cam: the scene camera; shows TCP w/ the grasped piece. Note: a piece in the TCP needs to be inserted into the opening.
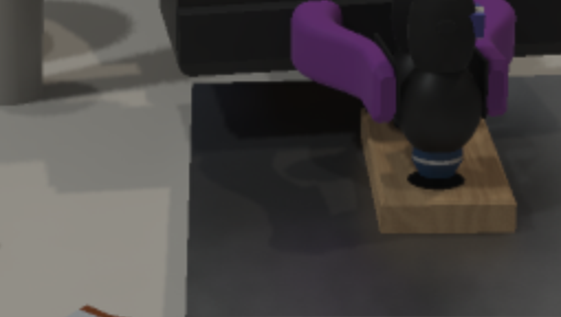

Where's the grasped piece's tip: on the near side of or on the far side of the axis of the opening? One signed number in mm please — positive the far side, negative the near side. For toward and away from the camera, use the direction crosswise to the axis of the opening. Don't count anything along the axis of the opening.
-0.4
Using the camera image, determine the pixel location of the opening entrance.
(435, 179)
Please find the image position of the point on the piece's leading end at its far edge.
(436, 166)
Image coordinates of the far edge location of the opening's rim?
(436, 169)
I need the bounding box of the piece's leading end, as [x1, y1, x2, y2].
[418, 166, 454, 178]
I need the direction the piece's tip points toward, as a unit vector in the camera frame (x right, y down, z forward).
[0.07, 0.93, 0.35]
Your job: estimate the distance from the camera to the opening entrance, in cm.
49.5 cm
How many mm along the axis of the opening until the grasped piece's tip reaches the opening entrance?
2.0 mm
